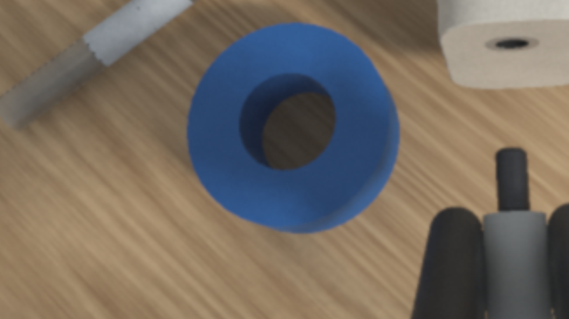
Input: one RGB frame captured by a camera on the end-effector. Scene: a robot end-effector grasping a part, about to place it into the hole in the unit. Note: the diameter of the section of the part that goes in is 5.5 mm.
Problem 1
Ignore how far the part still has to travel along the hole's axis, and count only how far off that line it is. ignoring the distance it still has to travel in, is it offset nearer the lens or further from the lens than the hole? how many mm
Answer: nearer the lens, 4.8 mm
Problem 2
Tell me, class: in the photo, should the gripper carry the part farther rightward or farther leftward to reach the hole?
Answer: It should carry it farther rightward.
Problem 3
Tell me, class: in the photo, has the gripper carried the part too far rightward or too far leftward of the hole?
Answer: It has carried it too far leftward.
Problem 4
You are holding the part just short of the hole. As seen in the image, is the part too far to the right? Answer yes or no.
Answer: No
